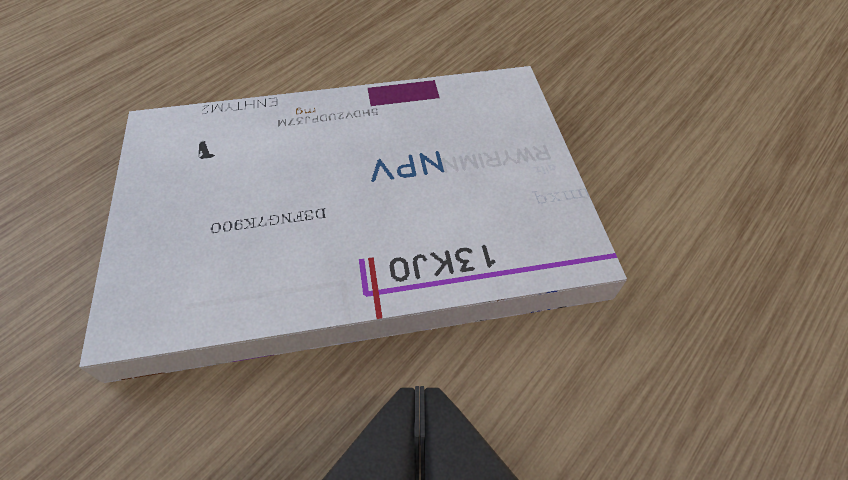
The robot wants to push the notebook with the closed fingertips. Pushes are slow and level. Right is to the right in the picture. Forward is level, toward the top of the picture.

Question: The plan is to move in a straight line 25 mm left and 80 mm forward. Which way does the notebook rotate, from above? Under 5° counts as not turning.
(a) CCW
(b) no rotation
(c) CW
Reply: b

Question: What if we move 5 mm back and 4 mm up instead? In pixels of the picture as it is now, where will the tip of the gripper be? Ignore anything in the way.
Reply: (419, 427)
